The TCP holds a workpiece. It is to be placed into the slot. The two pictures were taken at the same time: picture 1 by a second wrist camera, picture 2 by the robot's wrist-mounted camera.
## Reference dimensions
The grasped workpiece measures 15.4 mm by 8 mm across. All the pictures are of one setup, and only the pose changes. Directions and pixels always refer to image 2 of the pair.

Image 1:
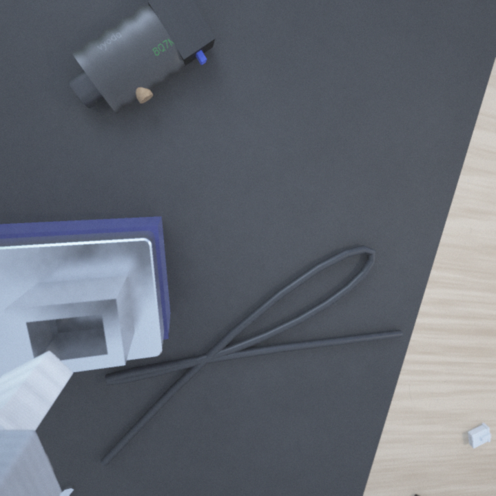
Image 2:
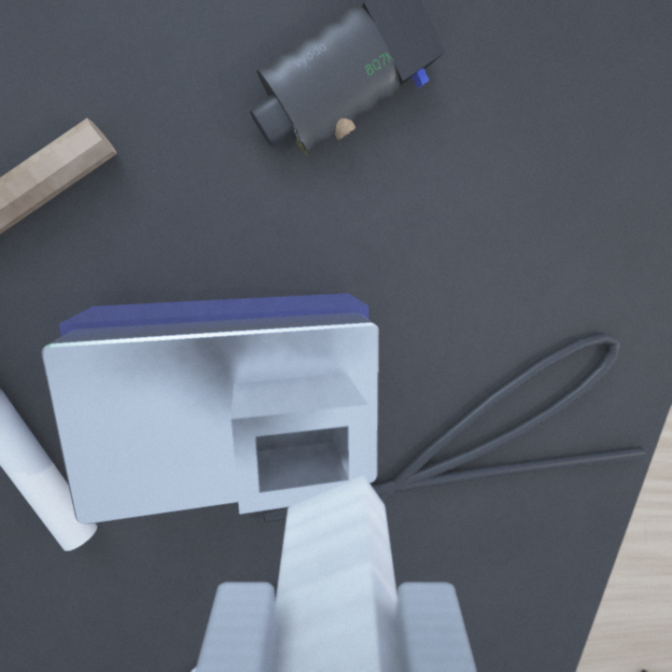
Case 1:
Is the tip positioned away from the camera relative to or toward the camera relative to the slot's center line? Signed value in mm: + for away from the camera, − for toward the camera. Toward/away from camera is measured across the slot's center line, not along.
-5.2

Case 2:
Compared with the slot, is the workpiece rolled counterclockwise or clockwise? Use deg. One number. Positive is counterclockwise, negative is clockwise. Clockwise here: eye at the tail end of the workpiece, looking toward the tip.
30

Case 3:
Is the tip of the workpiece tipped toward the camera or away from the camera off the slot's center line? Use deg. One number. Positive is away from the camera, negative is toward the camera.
-7
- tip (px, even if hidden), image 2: [336, 502]
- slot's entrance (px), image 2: [304, 459]
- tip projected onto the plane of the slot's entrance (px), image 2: [314, 435]
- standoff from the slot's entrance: 25.7 mm

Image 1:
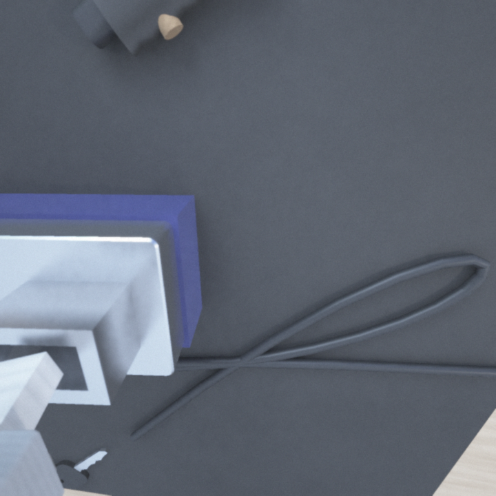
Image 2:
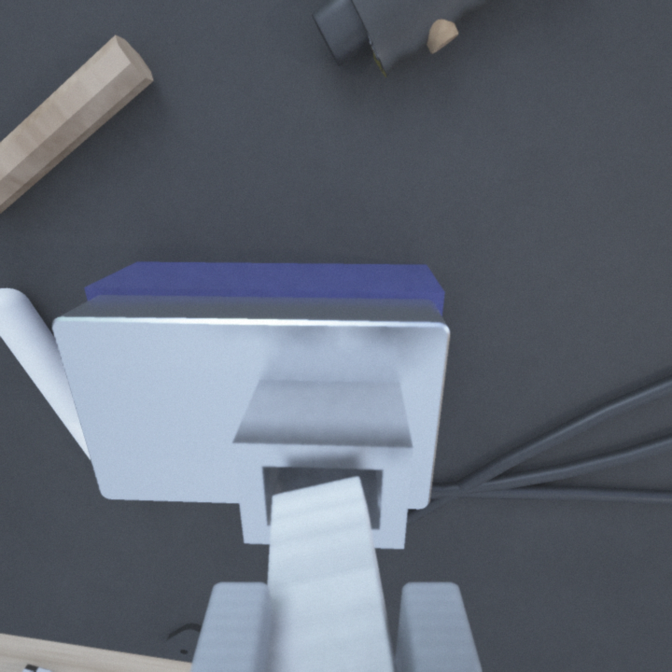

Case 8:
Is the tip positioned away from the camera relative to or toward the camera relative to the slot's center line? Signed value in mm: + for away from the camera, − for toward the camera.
-3.7

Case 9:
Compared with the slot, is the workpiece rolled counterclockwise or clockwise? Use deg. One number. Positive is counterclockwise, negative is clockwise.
12

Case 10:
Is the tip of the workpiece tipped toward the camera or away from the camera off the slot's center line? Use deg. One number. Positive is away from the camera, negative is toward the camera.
-4
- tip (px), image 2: [320, 497]
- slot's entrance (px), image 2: [322, 498]
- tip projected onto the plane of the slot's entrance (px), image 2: [322, 483]
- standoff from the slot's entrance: 3.4 mm

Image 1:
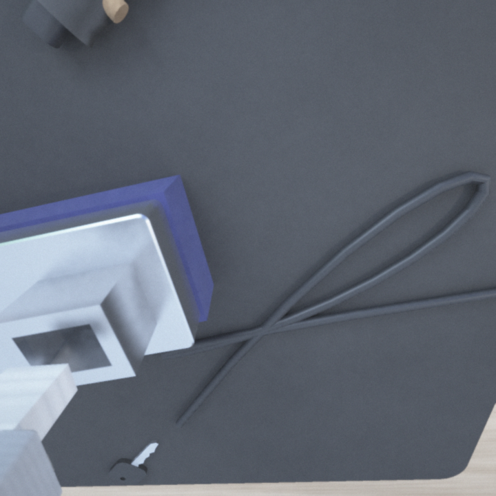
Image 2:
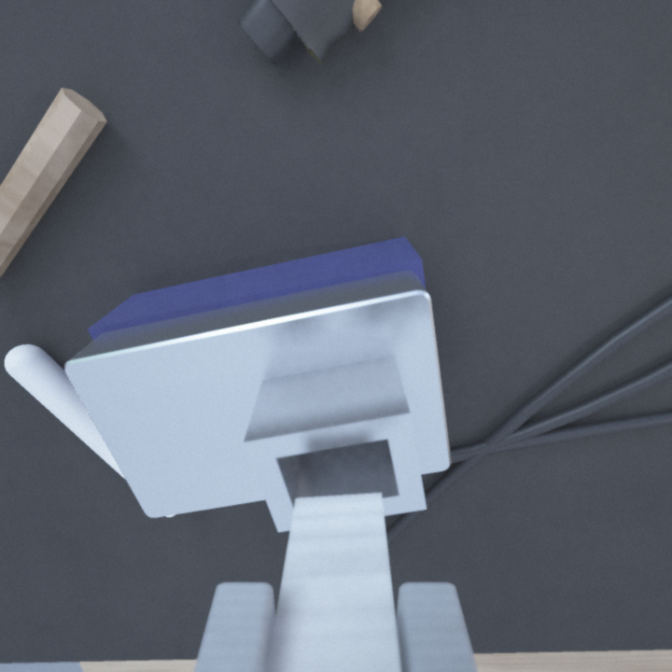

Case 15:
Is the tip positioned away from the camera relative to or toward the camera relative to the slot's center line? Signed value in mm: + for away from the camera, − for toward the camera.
-0.2

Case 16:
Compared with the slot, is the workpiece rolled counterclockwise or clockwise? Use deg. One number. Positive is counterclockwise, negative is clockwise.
-6

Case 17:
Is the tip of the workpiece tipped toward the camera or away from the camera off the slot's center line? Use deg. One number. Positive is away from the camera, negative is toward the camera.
5
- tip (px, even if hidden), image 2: [340, 510]
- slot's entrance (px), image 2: [339, 477]
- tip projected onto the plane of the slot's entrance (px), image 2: [340, 476]
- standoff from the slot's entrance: 8.4 mm

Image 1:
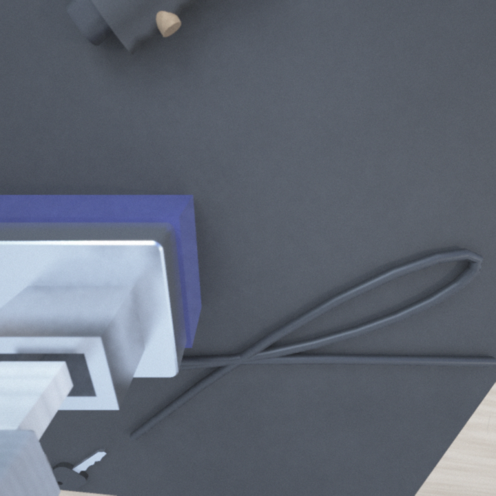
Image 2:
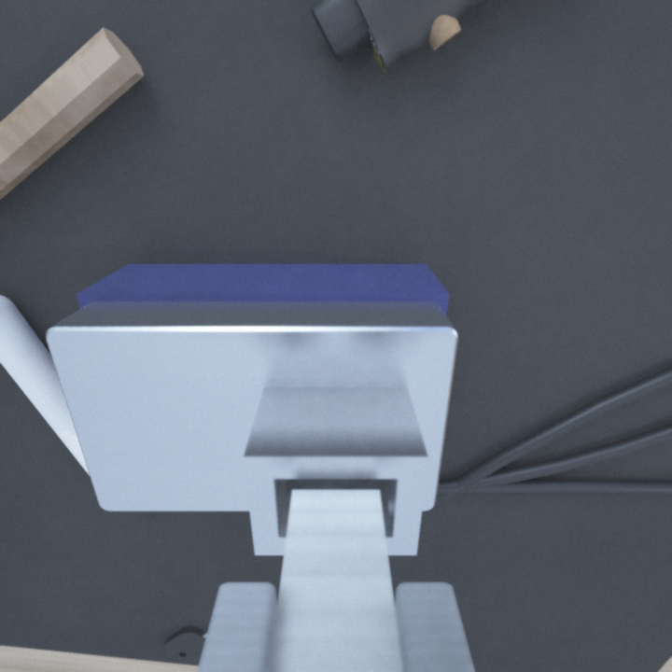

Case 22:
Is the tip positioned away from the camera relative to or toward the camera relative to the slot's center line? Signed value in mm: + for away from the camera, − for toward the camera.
-3.2

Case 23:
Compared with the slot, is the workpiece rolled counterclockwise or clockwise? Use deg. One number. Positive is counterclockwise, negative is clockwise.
0

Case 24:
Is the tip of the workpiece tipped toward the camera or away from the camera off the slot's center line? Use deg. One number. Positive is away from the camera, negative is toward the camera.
0
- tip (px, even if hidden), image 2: [335, 503]
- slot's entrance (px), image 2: [335, 509]
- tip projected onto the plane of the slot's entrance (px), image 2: [335, 496]
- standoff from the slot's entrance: 1.5 mm

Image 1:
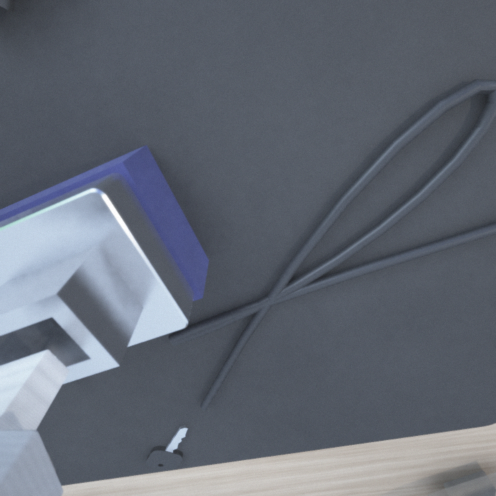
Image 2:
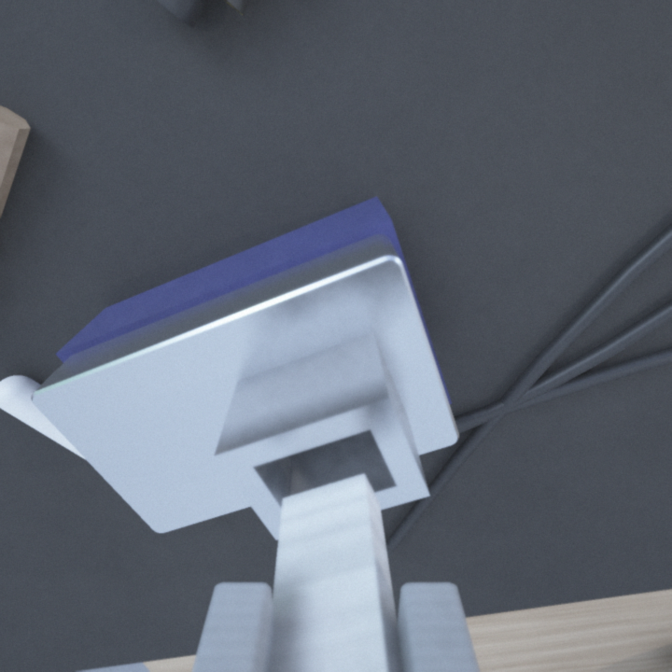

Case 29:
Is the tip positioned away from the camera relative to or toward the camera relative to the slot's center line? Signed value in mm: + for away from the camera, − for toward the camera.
2.1

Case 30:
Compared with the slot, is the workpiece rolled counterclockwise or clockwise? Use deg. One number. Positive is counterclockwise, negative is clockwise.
0

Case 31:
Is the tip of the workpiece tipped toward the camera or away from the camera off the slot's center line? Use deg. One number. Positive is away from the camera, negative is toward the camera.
0
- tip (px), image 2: [331, 496]
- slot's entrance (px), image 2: [326, 476]
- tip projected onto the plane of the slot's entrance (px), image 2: [331, 484]
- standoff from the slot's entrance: 2.8 mm

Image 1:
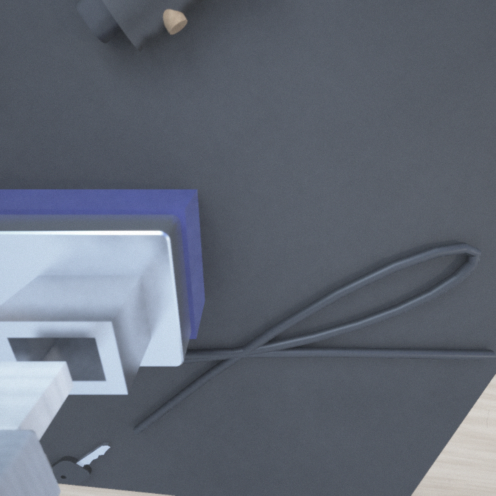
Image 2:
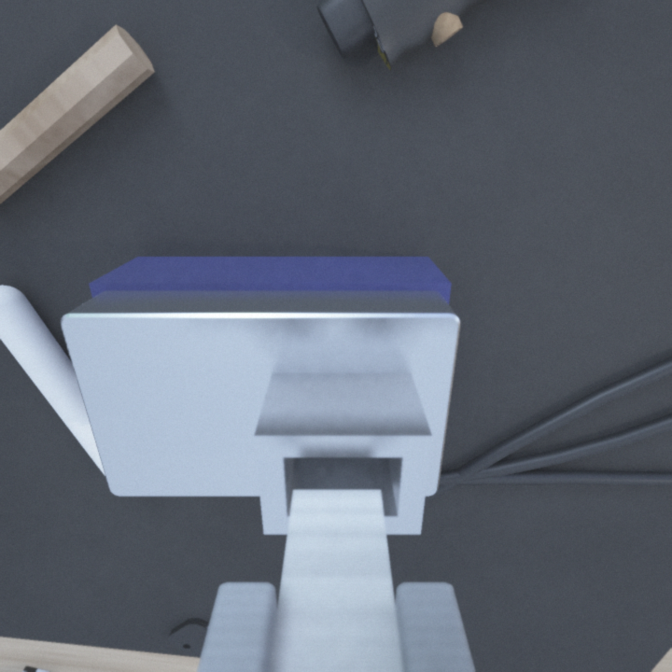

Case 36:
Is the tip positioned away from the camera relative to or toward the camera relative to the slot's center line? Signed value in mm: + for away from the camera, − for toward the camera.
-1.5

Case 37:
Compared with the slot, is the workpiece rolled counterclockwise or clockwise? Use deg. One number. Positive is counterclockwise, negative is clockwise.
0

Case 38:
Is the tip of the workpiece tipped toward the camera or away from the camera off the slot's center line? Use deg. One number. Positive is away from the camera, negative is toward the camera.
0
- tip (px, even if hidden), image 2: [337, 503]
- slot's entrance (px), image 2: [342, 488]
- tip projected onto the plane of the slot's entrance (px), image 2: [336, 482]
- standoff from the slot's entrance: 5.2 mm
